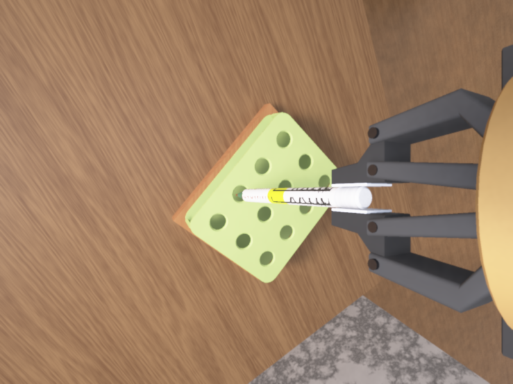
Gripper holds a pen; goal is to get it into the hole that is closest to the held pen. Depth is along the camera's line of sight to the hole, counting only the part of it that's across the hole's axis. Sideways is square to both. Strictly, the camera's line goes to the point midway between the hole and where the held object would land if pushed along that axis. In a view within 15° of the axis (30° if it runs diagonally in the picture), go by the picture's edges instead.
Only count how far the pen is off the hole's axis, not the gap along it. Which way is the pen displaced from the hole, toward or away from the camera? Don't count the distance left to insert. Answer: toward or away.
toward
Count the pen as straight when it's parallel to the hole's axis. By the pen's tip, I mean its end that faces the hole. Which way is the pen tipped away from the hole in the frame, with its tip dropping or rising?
dropping
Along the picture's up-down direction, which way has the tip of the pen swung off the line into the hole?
Downward
